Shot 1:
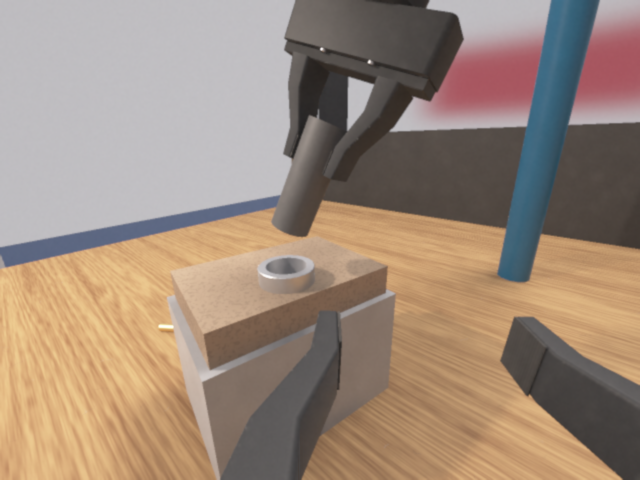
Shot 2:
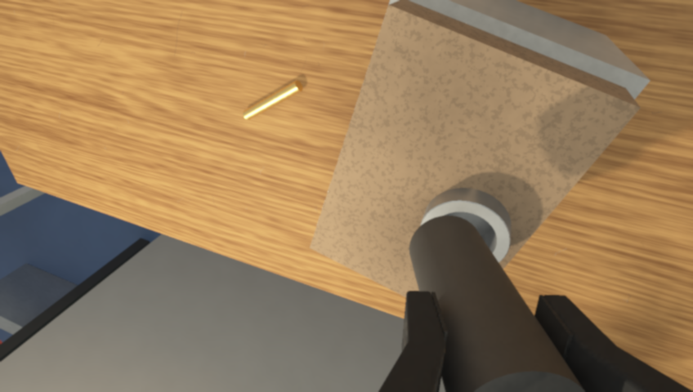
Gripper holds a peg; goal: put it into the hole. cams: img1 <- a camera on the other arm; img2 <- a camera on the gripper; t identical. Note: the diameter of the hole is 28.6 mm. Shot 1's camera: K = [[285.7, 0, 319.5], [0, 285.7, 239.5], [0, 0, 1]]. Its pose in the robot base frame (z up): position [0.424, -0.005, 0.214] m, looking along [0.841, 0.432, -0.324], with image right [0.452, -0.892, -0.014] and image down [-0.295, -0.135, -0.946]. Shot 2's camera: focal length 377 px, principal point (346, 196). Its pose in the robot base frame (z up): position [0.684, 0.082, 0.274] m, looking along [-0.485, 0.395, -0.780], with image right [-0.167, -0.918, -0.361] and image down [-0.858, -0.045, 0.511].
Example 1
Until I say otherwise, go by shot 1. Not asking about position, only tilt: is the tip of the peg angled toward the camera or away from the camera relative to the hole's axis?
away
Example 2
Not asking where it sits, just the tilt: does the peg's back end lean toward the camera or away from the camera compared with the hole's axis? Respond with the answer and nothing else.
toward
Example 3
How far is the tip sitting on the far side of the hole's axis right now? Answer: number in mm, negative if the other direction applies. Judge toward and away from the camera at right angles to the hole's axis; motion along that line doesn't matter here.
12.6
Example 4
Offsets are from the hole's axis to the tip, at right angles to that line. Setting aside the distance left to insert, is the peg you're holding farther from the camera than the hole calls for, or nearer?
Farther
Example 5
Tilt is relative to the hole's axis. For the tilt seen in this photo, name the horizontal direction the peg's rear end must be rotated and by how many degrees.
Left, 22°
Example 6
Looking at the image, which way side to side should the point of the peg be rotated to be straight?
Right
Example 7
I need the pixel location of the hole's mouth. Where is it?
(286, 265)
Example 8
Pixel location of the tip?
(289, 227)
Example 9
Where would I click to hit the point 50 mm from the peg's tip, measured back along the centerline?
(315, 160)
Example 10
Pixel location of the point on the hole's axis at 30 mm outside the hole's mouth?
(283, 224)
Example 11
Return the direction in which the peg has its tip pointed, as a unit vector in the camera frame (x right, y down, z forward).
[-0.38, 0.86, 0.33]
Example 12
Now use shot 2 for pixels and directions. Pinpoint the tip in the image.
(445, 247)
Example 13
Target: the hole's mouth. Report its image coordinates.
(462, 238)
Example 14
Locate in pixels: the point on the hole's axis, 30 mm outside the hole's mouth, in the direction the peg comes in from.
(453, 284)
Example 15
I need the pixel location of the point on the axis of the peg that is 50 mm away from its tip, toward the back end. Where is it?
(486, 340)
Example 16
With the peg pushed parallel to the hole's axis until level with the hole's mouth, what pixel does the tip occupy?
(453, 214)
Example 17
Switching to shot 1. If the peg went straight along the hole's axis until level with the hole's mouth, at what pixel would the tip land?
(291, 258)
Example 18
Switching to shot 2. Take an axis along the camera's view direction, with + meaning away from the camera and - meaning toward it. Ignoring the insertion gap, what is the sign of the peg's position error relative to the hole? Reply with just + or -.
-
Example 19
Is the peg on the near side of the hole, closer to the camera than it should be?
Yes
